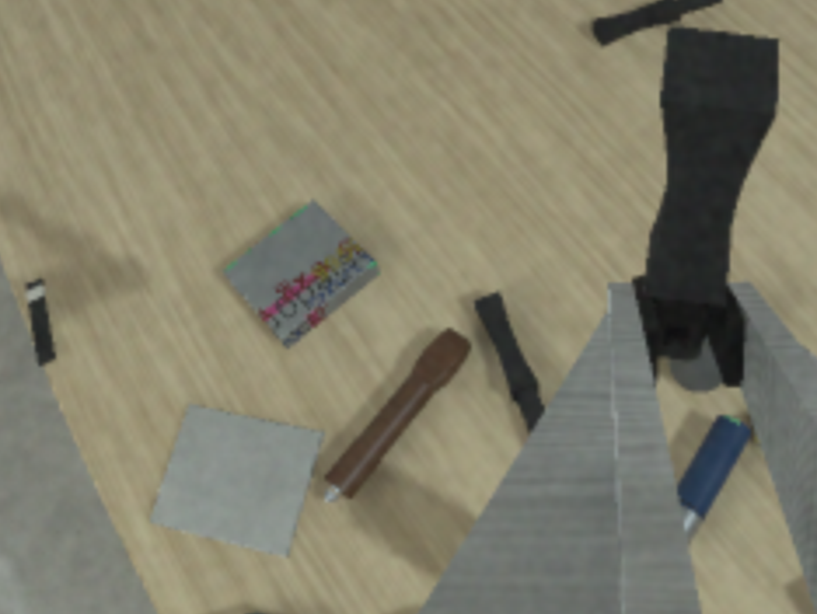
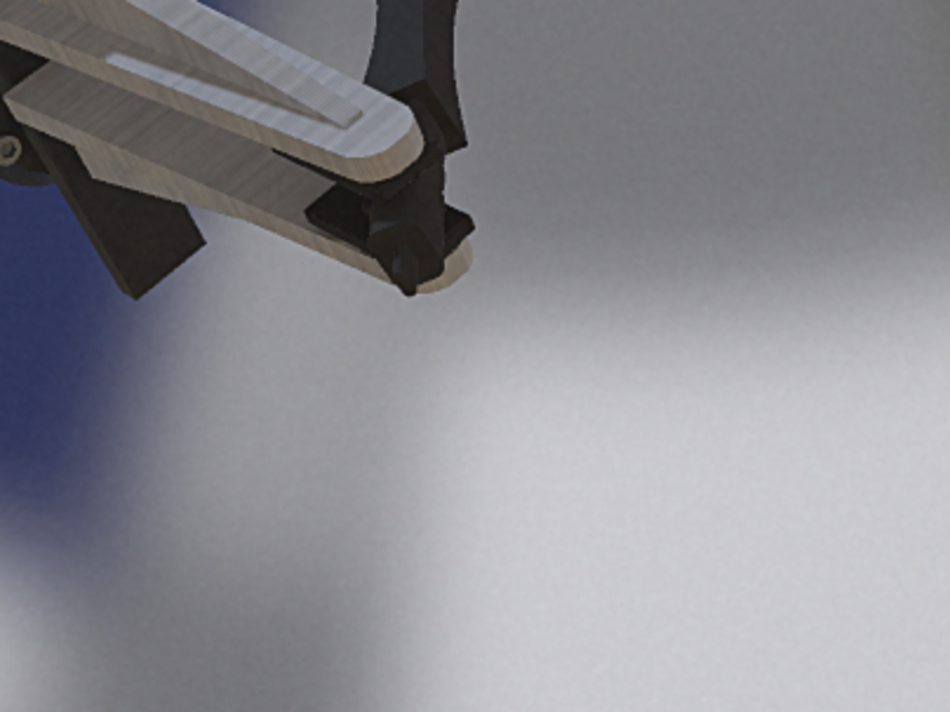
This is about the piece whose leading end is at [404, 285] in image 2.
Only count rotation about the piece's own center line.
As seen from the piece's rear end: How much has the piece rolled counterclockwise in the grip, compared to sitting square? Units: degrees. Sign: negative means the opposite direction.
-9
